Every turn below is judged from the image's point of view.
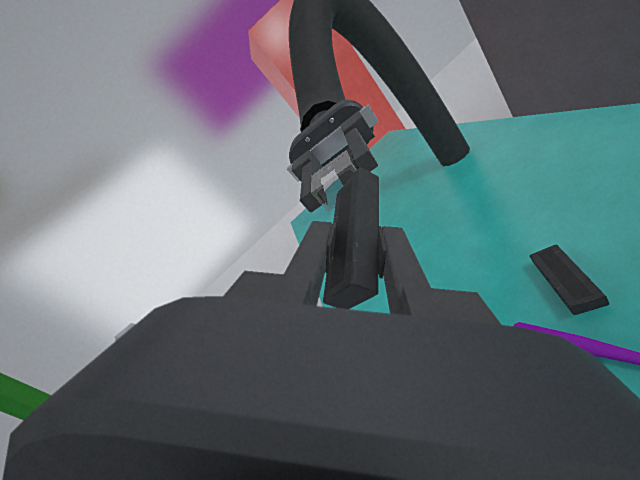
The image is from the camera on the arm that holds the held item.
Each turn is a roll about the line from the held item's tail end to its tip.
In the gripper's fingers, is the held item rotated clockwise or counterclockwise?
Clockwise
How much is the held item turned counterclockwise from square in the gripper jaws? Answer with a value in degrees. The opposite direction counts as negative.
-30
